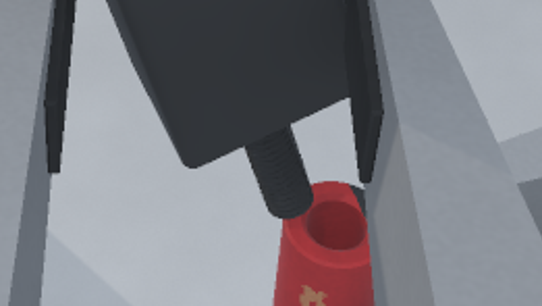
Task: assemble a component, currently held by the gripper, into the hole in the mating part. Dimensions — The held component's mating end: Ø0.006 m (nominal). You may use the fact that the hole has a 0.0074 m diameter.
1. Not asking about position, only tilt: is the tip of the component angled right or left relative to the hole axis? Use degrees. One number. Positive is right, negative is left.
18
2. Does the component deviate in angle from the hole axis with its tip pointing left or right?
right
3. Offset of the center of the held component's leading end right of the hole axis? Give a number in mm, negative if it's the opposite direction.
-6
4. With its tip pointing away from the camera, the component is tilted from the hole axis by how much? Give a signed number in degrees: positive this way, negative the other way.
0
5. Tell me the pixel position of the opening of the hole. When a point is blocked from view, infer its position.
[337, 221]
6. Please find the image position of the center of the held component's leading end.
[290, 201]
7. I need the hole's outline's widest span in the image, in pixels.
62
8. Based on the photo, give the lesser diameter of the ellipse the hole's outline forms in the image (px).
49
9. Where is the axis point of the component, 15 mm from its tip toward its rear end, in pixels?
[259, 114]
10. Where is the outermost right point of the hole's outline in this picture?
[367, 226]
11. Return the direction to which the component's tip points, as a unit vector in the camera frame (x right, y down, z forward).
[0.30, 0.77, 0.56]
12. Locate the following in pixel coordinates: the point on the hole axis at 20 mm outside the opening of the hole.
[355, 110]
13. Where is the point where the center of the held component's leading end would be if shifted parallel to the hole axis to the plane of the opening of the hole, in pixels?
[287, 220]
